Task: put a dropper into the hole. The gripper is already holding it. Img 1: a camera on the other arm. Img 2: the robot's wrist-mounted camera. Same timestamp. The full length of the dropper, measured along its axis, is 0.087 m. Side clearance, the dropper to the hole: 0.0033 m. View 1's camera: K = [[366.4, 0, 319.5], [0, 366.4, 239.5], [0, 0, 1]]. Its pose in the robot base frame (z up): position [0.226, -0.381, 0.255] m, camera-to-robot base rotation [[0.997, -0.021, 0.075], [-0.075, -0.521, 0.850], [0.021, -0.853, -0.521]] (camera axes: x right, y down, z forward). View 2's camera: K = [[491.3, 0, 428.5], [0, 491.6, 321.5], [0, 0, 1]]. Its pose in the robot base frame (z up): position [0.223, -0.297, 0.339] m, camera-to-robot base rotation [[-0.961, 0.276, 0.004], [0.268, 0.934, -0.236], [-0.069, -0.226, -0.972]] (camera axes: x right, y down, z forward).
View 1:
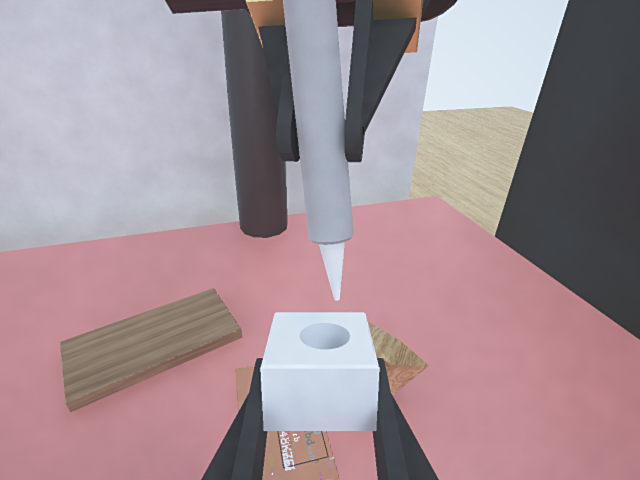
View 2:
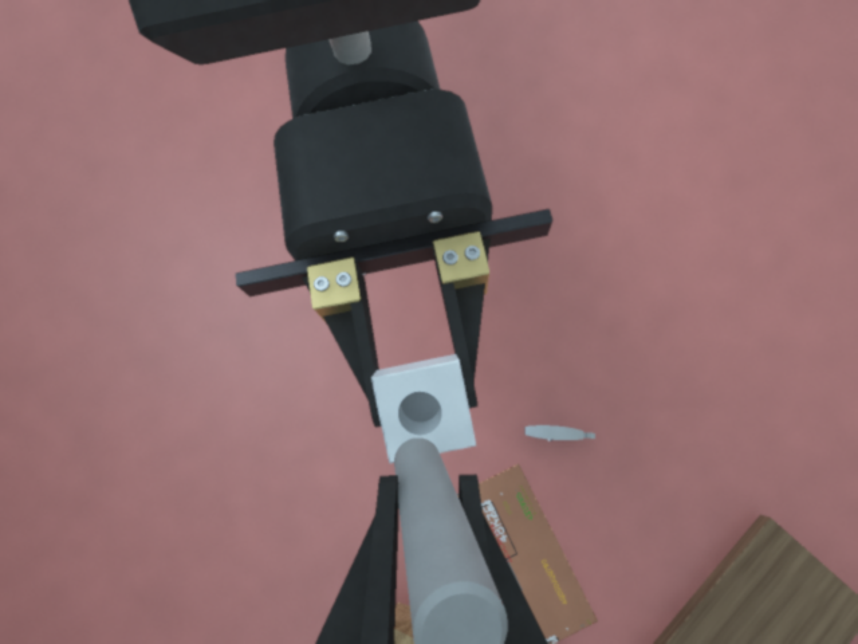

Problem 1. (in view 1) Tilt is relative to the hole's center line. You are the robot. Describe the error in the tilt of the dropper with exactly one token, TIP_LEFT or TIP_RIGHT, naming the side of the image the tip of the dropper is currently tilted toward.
TIP_RIGHT
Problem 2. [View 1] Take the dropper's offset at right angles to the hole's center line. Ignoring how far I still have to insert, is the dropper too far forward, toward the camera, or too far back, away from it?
It's too far back.
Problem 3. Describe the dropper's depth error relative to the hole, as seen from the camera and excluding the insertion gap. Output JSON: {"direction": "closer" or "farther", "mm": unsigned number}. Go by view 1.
{"direction": "farther", "mm": 6.2}
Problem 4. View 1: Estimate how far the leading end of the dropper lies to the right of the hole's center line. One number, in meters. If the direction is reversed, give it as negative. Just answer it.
+0.0033
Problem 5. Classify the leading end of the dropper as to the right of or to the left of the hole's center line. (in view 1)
Right
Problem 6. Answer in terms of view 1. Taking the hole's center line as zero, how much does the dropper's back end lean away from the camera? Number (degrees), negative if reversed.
+1.4
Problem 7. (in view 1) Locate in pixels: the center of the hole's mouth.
[324, 335]
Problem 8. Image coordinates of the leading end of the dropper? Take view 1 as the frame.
[337, 299]
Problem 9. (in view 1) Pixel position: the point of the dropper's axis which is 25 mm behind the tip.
[329, 214]
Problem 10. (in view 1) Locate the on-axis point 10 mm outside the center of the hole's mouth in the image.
[325, 302]
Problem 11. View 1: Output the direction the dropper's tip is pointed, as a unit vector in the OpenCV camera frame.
[0.10, 0.96, 0.24]
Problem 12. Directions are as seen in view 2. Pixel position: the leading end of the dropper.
[412, 440]
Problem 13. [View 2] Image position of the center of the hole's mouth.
[419, 413]
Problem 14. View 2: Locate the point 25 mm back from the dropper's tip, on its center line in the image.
[419, 468]
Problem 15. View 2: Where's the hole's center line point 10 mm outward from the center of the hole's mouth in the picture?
[419, 420]
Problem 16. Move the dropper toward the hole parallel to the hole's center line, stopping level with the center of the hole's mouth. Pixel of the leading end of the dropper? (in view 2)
[412, 433]
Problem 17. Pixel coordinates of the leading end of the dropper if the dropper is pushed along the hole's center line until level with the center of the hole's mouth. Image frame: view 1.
[336, 324]
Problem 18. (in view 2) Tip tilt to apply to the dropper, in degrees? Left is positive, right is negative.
-5.8°
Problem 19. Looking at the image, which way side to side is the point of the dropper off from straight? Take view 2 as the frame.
Left
